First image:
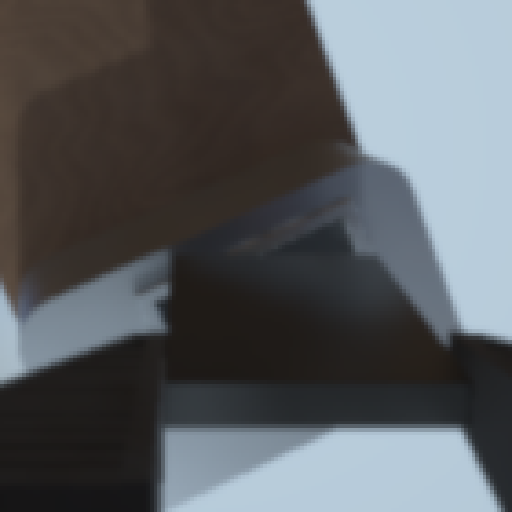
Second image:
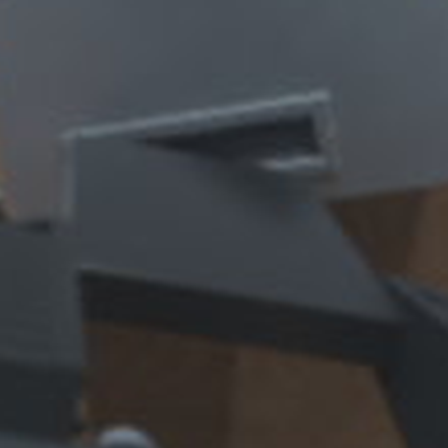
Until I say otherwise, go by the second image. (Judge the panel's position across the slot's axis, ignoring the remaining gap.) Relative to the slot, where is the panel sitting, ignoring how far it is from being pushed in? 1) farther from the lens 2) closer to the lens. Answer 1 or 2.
1

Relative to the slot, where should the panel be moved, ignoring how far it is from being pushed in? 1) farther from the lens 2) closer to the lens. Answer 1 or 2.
2

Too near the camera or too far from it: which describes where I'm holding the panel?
Too far from it.

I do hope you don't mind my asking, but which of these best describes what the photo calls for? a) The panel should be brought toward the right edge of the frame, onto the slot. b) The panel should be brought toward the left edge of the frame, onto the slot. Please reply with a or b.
a

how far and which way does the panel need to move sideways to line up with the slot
1.9 mm right

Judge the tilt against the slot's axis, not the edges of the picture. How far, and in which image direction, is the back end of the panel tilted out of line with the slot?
10.1° to the right

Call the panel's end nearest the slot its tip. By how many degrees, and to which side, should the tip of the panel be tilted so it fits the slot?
10.1° to the right

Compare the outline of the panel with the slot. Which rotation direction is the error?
Clockwise
